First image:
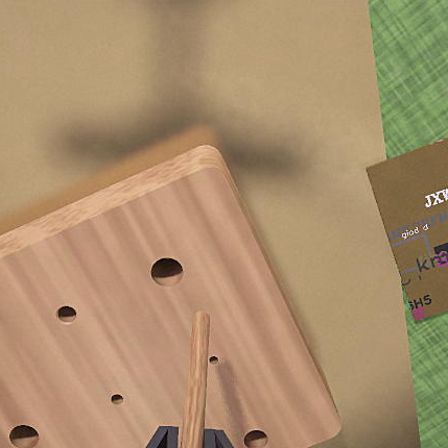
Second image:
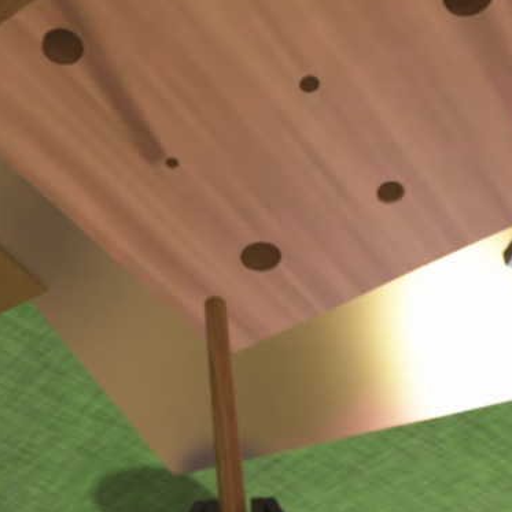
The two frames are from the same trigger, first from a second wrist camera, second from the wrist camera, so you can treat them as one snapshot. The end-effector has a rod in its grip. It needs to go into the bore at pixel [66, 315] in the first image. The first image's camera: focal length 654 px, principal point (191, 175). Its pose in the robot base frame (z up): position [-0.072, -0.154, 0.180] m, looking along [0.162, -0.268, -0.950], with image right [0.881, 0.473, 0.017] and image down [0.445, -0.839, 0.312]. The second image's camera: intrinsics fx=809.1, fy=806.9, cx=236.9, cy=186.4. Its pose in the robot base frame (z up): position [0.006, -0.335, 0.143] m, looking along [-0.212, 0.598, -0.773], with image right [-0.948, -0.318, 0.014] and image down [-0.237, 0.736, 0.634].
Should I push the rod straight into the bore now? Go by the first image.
Not yet. Swing the rod's back end 4.1° to the right, pivoting on its tip. Shift the rod 34.7 mm to the left and 13.3 mm away from the viewer. Then guide it straight in.
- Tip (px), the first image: (201, 317)
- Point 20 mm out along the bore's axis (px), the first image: (53, 357)
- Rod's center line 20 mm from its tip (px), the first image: (198, 365)
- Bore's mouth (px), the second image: (390, 192)
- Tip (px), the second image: (214, 302)
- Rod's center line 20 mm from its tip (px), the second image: (222, 388)
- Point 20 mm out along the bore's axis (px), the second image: (408, 264)
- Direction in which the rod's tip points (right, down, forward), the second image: [-0.09, -0.63, 0.78]
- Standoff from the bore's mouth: 15.7 mm
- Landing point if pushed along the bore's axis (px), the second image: (215, 246)
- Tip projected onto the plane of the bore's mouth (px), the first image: (199, 287)

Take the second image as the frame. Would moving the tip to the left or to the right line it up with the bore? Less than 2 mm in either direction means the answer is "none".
Right

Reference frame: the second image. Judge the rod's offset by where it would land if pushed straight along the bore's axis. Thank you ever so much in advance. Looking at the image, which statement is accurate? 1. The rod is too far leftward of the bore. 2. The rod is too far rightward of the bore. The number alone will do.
1
